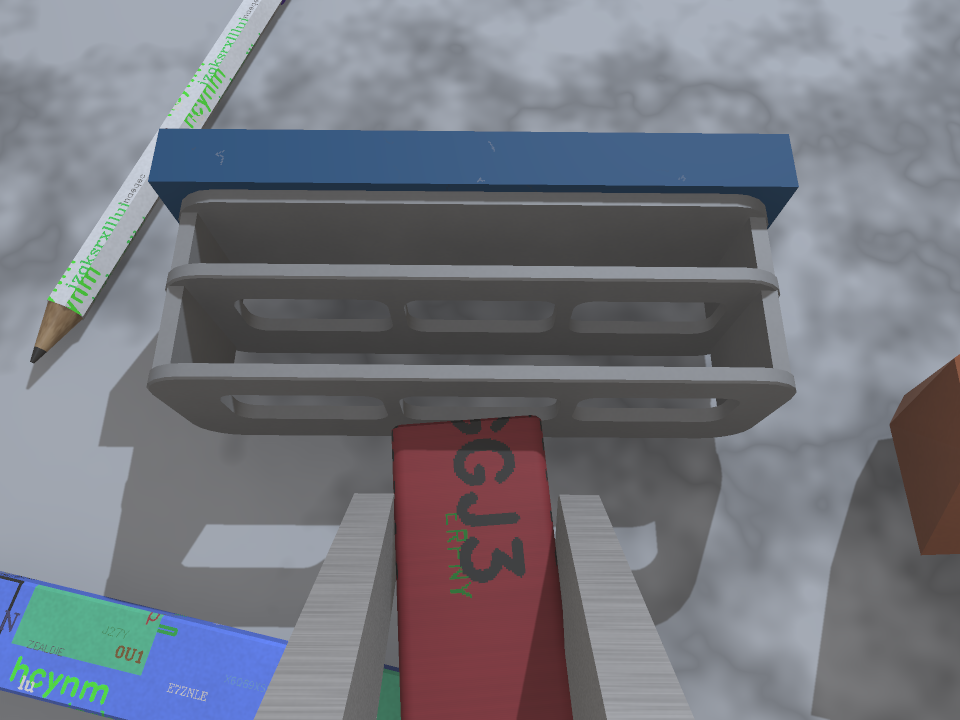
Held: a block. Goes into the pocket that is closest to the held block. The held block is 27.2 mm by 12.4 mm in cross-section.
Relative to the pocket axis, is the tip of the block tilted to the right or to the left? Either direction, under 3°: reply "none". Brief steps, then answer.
Tip at [466, 428]
30 mm back along its center line: [479, 597]
If it were straight, that would be at [464, 598]
The difference has a component of 14.7 px to the right
At about 5.85 px/mm, that's 14.7 / 5.85 = 2.5 mm
Its rear end leans asin(2.5 / 30) = 5° that way, so its tip points to the left
So: left
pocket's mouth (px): [480, 409]
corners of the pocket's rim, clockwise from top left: [397, 396], [563, 397], [554, 420], [405, 419]
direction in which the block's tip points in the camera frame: [-0.08, -0.93, 0.36]
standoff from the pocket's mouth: 3.7 mm
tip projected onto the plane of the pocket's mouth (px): [466, 409]
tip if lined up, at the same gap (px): [480, 428]
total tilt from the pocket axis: 5°
